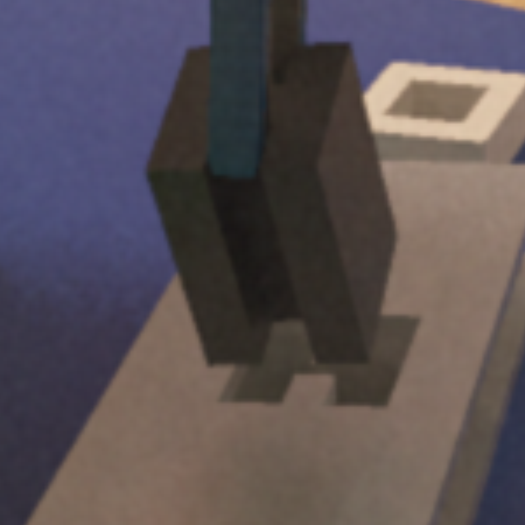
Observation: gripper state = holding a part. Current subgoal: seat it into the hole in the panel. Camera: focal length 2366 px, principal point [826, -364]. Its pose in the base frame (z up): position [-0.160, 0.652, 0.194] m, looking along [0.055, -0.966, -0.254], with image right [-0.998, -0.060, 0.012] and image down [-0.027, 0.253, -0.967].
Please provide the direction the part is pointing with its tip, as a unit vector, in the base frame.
[-0.06, -0.34, -0.94]

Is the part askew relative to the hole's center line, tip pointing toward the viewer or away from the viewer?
away

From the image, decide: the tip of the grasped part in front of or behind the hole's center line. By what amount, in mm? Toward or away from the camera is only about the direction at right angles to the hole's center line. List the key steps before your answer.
Tip at [305, 299], hole at [323, 357]
Gap along the axis ≈ 12.8 mm
Pushed straight in, it lands at [309, 386]
Its miss has a component of 27.5 px toward the viewer
Scale that way ≈ 4.08 px/mm
Offset = 27.5 / 4.08 = 6.7 mm
Final answer: 6.7 mm in front

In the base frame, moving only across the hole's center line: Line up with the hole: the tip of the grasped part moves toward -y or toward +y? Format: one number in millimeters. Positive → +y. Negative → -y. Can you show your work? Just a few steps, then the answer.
Move to the right ≈ 1.9 mm, along [-0.96, -0.29, 0.00]
Move away from the viewer ≈ 6.7 mm, along [0.29, -0.96, 0.00]
y: 1.9 × -0.29 + 6.7 × -0.96 = -7.0 mm
Final answer: -7.0

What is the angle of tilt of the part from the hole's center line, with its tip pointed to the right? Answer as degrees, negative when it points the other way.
9

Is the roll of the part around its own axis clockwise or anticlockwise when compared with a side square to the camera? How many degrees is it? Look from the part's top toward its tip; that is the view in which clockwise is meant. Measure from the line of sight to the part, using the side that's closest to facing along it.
23° clockwise

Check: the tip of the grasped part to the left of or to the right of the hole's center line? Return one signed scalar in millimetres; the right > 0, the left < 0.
-1.9

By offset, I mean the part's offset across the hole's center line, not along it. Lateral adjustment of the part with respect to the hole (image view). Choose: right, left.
Right

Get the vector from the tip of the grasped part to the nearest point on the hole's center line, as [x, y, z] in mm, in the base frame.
[0.1, -7.0, 0.0]
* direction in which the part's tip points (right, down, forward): [0.06, 0.83, 0.56]
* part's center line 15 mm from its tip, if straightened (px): [300, 195]
